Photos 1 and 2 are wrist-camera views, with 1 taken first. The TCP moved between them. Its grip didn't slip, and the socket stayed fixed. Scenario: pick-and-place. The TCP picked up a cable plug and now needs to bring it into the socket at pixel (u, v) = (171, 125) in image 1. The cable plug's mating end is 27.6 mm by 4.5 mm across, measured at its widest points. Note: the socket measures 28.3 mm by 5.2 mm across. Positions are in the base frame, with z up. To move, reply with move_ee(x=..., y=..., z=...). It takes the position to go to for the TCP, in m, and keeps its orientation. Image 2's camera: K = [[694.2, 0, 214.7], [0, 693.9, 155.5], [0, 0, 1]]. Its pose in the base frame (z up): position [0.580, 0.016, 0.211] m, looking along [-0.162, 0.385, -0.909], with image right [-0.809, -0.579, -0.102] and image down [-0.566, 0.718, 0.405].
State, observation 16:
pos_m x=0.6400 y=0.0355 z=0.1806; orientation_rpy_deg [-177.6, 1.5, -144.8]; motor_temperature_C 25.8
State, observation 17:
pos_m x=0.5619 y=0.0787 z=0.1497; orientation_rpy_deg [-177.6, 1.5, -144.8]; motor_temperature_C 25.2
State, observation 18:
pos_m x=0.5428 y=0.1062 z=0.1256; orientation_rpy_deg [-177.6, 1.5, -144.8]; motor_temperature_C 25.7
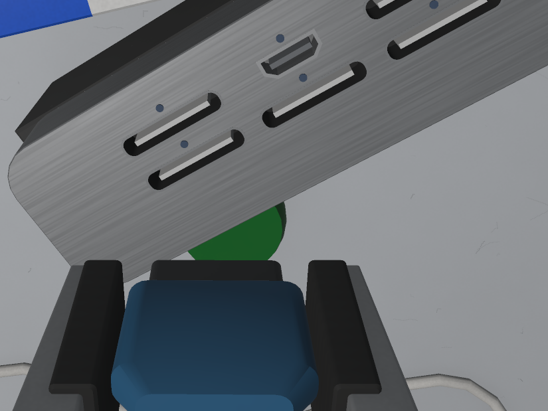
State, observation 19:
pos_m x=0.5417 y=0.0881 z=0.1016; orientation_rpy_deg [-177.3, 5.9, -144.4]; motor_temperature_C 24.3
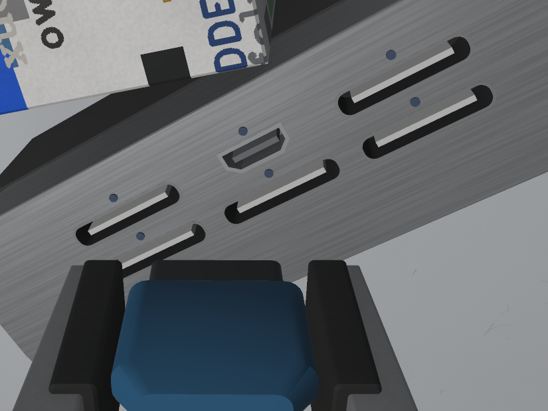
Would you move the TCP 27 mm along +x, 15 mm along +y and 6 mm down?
move_ee(x=0.5687, y=0.1031, z=0.0956)
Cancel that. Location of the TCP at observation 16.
x=0.6400 y=0.0355 z=0.1806
